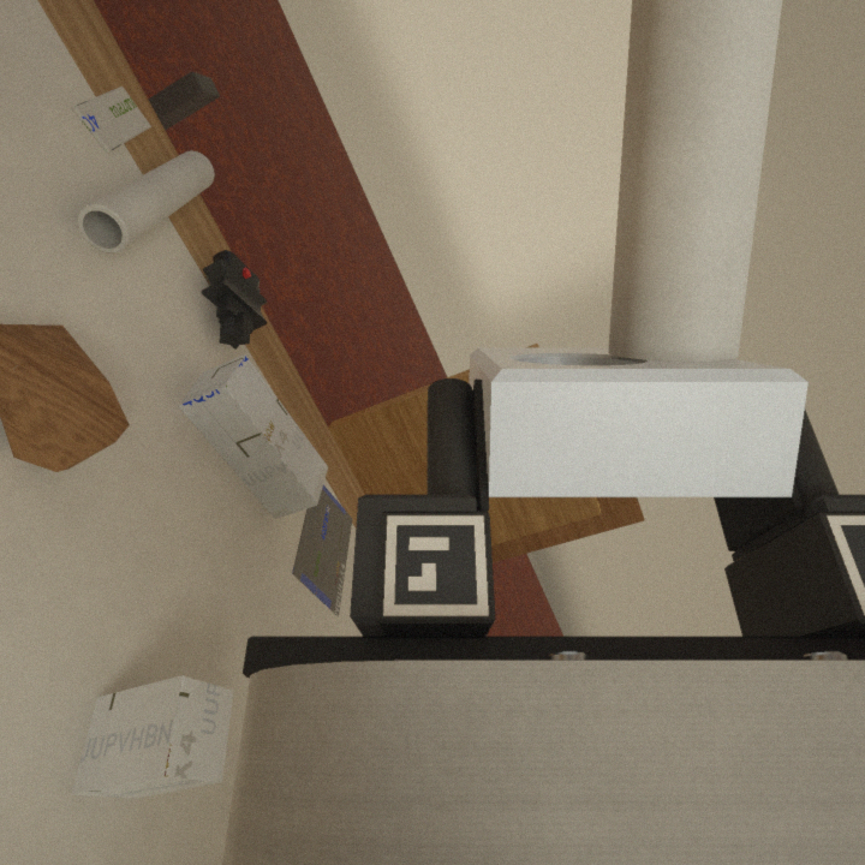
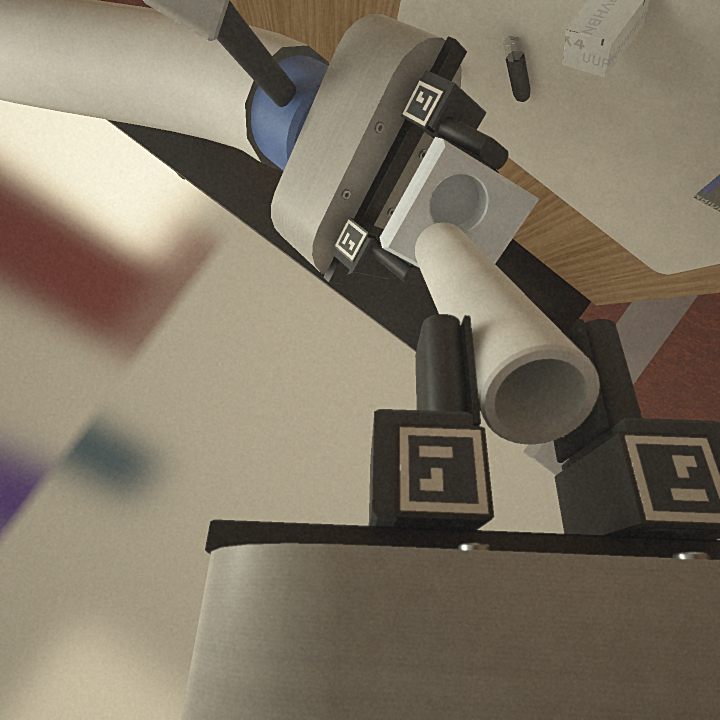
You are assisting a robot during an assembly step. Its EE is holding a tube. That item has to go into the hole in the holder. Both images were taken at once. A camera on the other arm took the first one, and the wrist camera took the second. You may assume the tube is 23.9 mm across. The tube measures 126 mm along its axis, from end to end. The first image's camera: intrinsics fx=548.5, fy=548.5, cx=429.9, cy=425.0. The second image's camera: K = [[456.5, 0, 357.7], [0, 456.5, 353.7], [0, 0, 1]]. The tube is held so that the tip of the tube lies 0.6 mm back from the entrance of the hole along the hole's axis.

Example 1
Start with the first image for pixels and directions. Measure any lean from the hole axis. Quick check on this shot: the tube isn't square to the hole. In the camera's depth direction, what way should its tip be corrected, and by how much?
Toward the camera, 2°
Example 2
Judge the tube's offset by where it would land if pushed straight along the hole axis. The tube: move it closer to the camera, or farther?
Closer
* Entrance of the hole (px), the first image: (576, 358)
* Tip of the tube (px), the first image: (670, 354)
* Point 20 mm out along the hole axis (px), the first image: (582, 251)
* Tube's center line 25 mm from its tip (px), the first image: (682, 222)
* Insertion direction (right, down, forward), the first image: [0.00, 0.98, 0.21]
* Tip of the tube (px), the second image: (441, 249)
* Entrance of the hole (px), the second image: (458, 204)
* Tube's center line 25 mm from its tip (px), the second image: (451, 264)
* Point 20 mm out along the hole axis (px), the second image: (469, 213)
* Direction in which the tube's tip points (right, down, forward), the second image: [0.00, -0.44, 0.90]
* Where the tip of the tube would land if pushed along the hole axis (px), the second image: (441, 249)
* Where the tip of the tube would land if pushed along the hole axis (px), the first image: (670, 356)
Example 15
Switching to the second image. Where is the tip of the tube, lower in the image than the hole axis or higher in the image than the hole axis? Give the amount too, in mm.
19.5 mm lower
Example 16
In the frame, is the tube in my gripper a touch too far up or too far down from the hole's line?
down
